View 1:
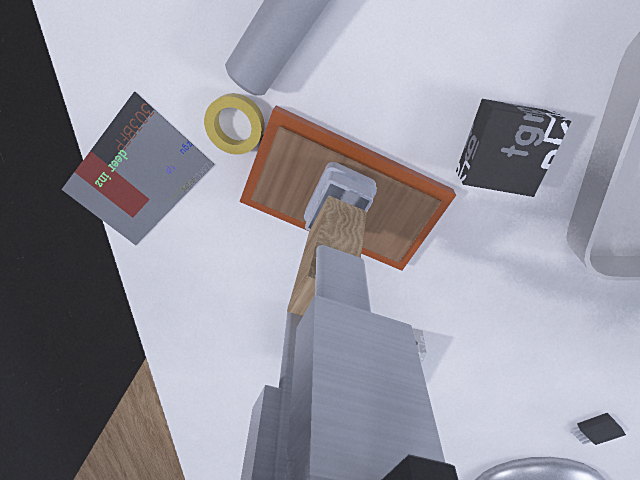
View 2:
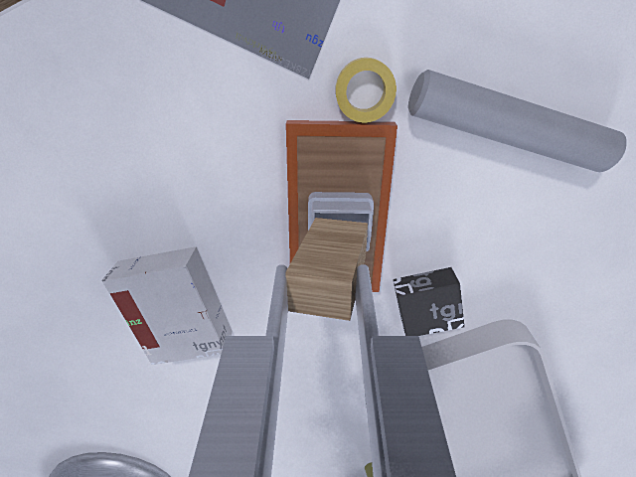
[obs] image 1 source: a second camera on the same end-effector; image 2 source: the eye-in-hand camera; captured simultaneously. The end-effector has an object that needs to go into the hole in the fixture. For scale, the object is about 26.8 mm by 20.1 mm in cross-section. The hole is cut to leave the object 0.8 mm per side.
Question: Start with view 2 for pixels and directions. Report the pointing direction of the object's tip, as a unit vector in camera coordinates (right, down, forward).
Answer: [0.22, -0.48, 0.85]

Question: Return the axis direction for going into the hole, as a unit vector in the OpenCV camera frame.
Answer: [0.00, -0.49, 0.87]

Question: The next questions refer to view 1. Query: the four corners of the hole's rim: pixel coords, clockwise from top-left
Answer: x=330, y=183, x=369, y=200, x=345, y=243, x=308, y=227

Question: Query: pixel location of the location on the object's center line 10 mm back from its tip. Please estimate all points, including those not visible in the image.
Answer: x=334, y=235

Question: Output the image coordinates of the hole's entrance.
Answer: x=338, y=214

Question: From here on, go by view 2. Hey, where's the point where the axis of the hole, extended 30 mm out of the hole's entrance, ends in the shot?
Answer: x=344, y=262

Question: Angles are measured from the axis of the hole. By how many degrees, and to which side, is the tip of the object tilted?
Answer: 13° to the right

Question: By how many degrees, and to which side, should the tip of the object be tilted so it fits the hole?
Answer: 13° to the left

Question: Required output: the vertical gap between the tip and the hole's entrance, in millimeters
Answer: 6.5

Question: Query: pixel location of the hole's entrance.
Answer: x=341, y=231

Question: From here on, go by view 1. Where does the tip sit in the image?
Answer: x=336, y=221

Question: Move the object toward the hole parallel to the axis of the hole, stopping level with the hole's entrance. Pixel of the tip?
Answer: x=337, y=215

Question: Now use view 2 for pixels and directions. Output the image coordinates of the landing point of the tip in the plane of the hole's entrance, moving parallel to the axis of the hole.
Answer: x=340, y=231

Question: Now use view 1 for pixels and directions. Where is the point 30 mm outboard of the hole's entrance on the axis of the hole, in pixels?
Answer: x=334, y=246

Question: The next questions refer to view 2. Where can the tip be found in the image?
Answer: x=340, y=237

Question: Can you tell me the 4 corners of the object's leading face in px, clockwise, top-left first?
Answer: x=315, y=217, x=367, y=222, x=365, y=257, x=315, y=251

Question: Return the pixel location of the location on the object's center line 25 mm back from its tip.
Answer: x=330, y=263
